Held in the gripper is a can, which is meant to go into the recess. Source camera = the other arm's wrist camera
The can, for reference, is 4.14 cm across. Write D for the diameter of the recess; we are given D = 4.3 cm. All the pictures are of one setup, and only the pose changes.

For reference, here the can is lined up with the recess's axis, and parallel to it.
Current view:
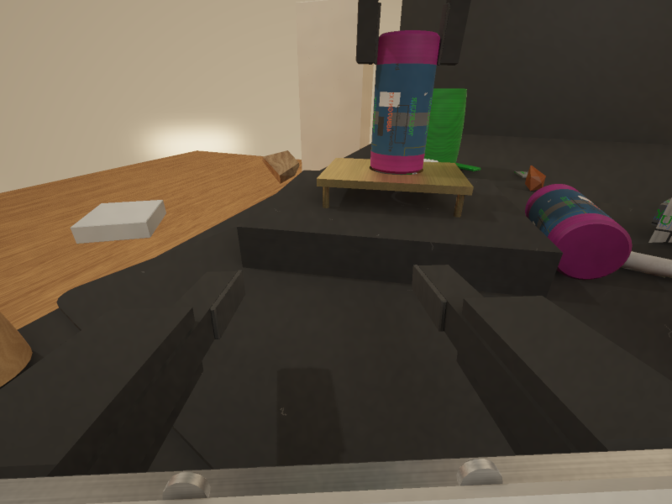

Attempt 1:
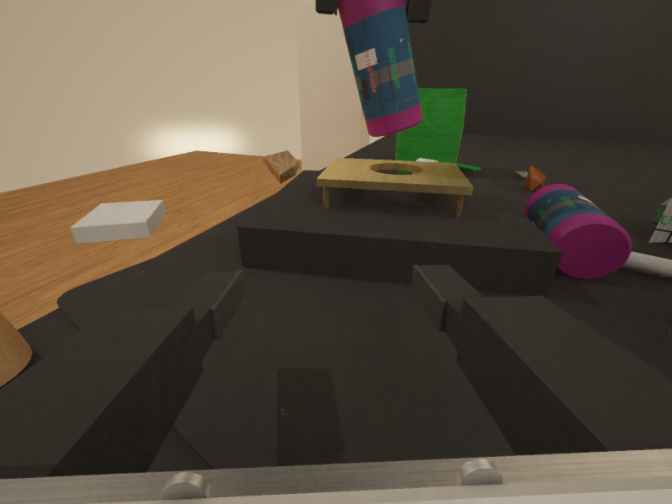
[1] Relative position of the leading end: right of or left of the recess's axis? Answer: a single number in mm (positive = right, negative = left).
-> -3

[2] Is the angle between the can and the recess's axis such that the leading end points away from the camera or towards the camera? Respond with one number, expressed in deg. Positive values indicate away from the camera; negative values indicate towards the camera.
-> +4

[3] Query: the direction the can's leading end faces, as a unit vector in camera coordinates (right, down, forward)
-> [0.29, 0.85, 0.45]

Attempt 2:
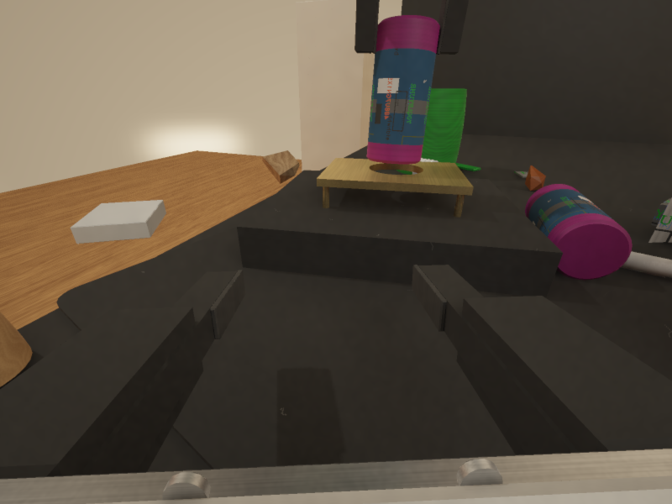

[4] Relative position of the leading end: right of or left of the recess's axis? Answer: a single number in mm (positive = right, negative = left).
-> -3

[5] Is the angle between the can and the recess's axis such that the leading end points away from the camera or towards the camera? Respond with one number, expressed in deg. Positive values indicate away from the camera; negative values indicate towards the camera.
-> -5

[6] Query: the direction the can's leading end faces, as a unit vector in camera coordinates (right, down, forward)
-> [-0.05, 0.92, 0.38]

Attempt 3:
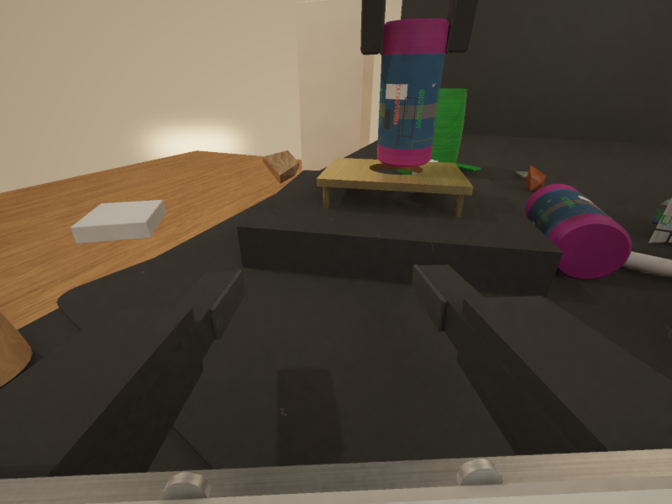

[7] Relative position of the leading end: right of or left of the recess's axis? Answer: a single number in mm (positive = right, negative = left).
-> +5

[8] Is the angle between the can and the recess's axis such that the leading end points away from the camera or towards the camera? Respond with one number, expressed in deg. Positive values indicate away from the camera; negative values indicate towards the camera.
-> +5

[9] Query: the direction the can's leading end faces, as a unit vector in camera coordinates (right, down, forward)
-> [0.02, 0.85, 0.52]

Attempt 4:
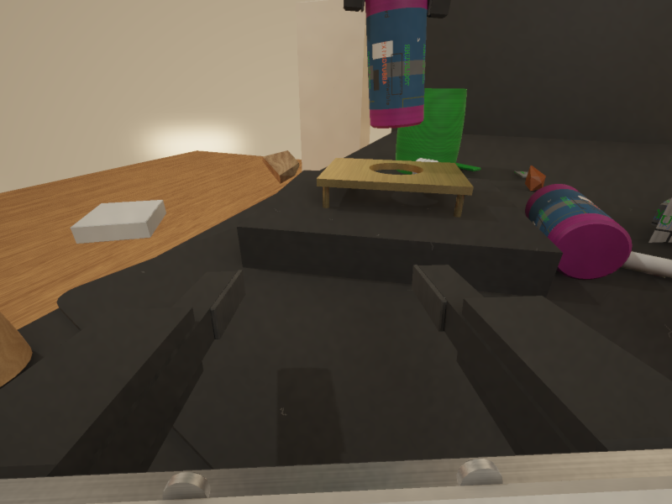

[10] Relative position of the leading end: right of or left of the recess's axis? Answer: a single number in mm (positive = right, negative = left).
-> -3

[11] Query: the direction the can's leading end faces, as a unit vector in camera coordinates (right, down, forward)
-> [0.09, 0.89, 0.45]

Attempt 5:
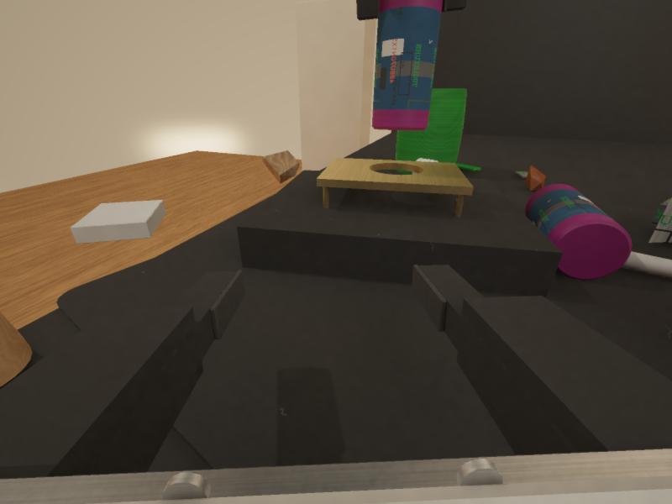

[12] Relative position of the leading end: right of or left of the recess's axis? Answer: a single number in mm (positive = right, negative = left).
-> 0

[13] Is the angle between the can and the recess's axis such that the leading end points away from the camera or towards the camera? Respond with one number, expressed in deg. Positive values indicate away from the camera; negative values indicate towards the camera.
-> -5

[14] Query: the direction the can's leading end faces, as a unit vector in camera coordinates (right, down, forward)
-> [-0.02, 0.92, 0.38]

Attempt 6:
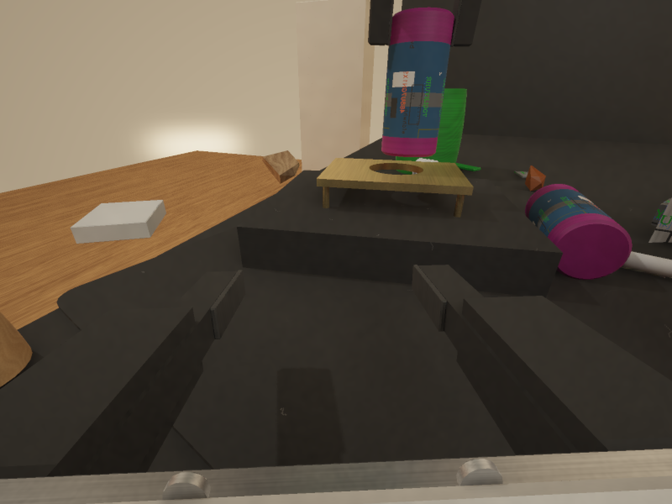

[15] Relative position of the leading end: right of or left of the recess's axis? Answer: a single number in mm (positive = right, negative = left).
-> +8

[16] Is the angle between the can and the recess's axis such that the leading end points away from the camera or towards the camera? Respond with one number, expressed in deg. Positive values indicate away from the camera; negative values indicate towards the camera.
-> -3

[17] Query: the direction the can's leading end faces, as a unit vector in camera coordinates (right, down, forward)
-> [-0.01, 0.91, 0.41]

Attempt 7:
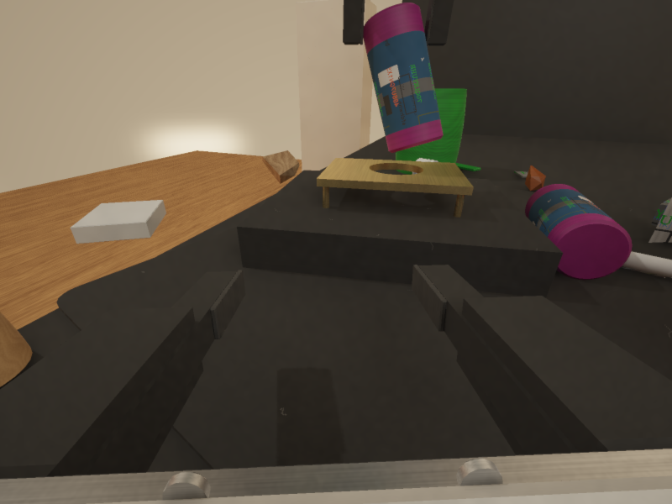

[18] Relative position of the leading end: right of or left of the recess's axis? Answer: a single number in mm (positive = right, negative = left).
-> +13

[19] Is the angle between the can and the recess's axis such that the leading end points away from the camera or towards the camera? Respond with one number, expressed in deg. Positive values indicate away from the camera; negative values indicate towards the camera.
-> -9

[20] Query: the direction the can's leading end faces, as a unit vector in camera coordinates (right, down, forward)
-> [0.27, 0.93, 0.24]
